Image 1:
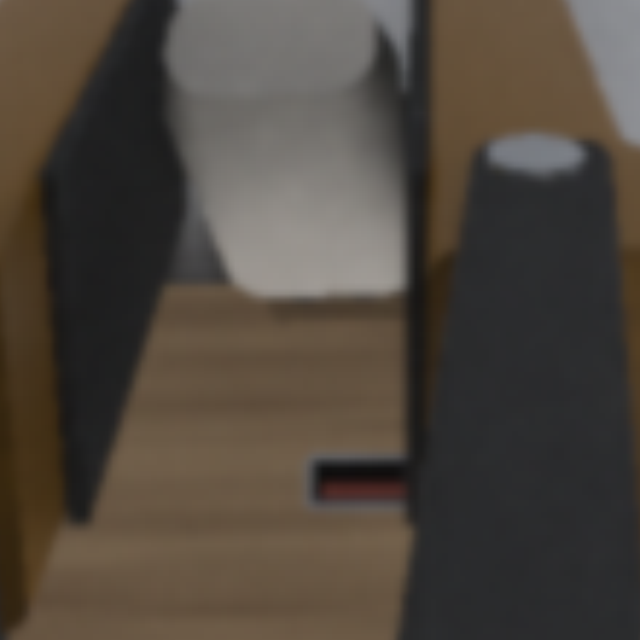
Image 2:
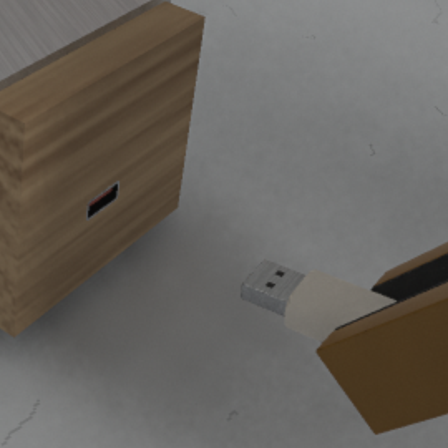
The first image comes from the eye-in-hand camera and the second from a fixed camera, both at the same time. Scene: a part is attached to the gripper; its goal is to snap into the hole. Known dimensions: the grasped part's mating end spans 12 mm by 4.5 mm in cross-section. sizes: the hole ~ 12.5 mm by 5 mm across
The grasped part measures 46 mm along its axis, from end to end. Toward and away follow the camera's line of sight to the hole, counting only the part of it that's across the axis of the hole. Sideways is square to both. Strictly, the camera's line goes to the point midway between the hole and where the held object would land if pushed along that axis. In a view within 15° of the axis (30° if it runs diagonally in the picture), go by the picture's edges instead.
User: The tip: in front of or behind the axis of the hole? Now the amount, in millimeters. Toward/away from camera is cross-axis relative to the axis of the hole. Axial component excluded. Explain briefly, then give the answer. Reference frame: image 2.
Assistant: Image 2: tip at (252, 278), hole at (102, 200)
Image 1: tip at (341, 297), hole at (367, 481)
Let g be the gap along the axis, d the offset away from image 2's camera, and s the offset downward in image 2
s ≈ -0.6 mm
In image 2 it looks 40.0 mm out along the axis: 0.89 g + 0.45 d = 40.0
In image 1 it looks -1.0 mm across the axis (right is positive): -0.69 d + 0.72 s = -1.0
Solving: g = 44.5 mm, d = 0.8 mm
=> 0.8 mm behind
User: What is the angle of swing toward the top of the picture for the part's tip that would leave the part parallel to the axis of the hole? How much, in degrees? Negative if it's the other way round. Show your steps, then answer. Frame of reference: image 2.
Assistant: Tip at (252, 278)
20 mm back along its center line: (331, 310)
If it were straight, that would be at (328, 319)
The difference has a component of 9.2 px toward the top of the picture
At about 4.39 px/mm, that's 9.2 / 4.39 = 2.1 mm
Its back end leans asin(2.1 / 20) = 6° that way, so its tip points toward the bottom of the picture
=> 6
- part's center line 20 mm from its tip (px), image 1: (315, 204)
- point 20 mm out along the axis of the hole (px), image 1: (361, 407)
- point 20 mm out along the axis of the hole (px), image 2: (166, 234)
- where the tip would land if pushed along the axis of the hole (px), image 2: (105, 199)
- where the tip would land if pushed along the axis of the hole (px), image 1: (358, 480)
